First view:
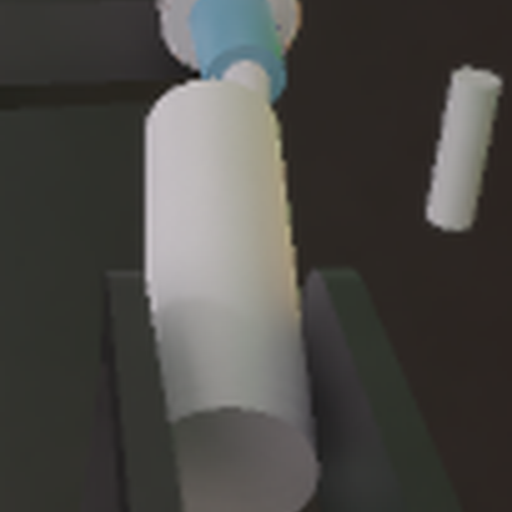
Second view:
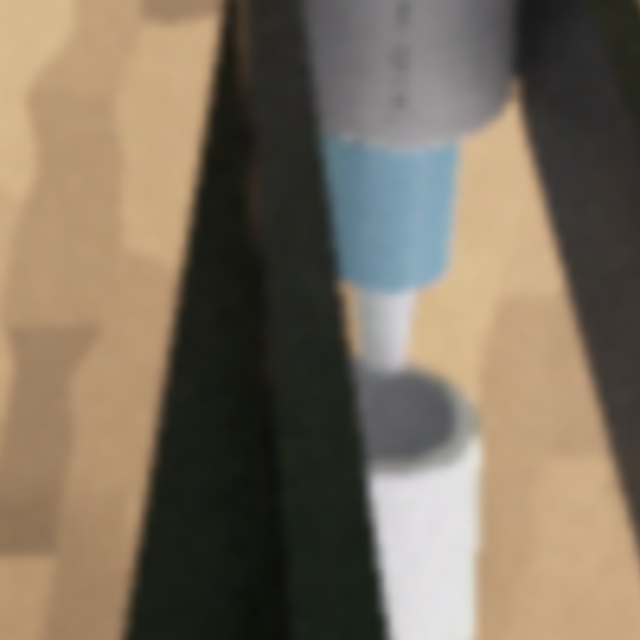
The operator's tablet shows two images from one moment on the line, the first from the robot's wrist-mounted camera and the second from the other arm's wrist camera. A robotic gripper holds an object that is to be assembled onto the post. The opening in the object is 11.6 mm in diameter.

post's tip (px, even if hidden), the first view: (255, 123)
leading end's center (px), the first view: (211, 132)
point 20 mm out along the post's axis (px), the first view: (281, 236)
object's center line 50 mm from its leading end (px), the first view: (230, 471)
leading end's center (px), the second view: (377, 411)
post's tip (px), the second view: (382, 359)
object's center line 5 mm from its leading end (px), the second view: (375, 474)
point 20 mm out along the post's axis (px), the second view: (373, 586)
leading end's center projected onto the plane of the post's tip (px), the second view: (377, 403)
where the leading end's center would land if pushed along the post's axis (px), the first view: (211, 129)
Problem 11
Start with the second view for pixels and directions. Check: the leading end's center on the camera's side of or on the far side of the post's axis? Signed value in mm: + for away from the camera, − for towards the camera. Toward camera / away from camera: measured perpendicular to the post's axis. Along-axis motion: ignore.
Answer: -4.9
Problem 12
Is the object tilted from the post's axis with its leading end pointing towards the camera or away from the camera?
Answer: away
